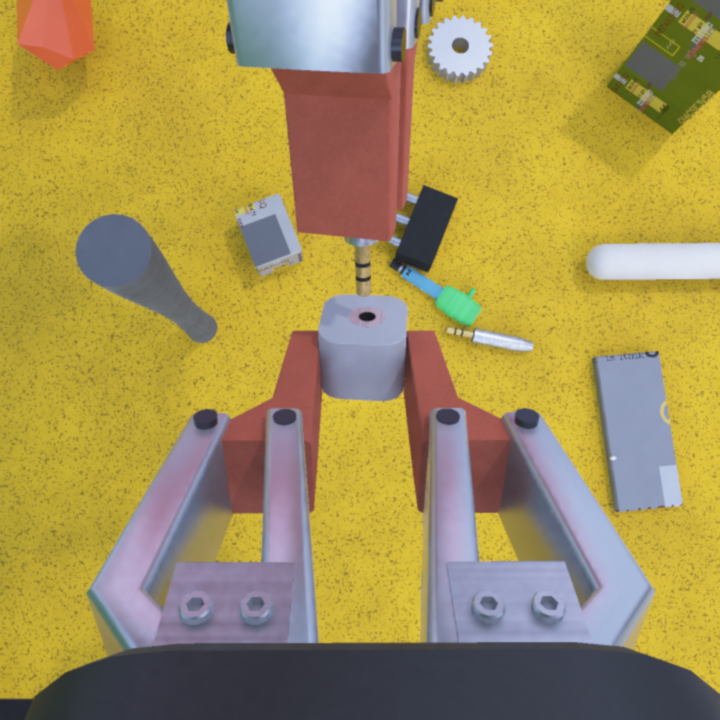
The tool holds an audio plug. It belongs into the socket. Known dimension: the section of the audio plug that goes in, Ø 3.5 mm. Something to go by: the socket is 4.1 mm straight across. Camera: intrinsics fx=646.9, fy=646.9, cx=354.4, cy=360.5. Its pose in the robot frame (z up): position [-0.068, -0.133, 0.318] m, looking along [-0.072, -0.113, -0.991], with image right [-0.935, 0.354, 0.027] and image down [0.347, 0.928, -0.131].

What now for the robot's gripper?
Shift the audio plug 1 mm right and 1 mm away from the camera. Then slide it straight in.
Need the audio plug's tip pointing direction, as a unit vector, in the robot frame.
[0.20, 0.69, -0.70]
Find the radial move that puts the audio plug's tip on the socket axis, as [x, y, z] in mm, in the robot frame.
[-1.1, -0.5, -0.7]
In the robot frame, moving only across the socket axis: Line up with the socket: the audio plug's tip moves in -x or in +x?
-x
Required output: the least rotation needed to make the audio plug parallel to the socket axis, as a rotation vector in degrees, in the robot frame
[-2, 0, -1]
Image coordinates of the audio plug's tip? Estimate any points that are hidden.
(363, 294)
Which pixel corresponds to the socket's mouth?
(367, 316)
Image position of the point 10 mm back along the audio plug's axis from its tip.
(362, 254)
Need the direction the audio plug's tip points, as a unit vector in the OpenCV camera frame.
[0.04, 0.80, 0.60]
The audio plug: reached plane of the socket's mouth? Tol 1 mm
No
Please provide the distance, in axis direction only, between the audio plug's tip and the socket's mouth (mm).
7 mm
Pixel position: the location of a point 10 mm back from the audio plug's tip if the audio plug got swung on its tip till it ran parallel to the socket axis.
(363, 255)
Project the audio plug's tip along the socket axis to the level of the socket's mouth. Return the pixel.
(363, 319)
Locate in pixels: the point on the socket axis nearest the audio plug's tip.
(367, 291)
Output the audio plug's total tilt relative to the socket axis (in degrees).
2.2 degrees
